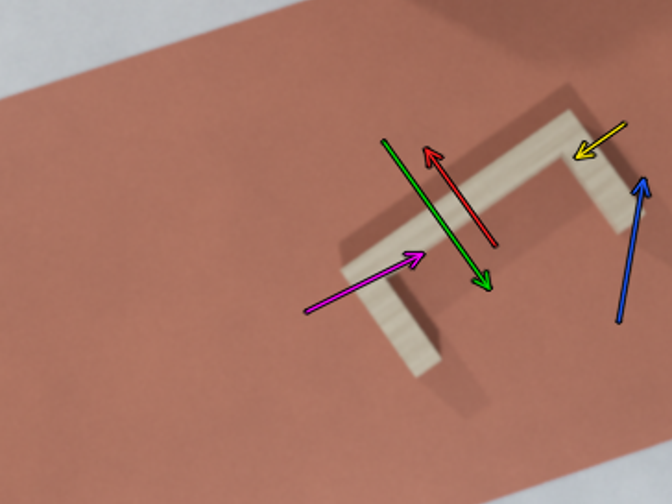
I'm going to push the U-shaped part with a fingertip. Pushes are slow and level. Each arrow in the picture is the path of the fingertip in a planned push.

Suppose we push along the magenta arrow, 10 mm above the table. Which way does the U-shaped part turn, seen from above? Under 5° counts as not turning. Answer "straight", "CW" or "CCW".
straight
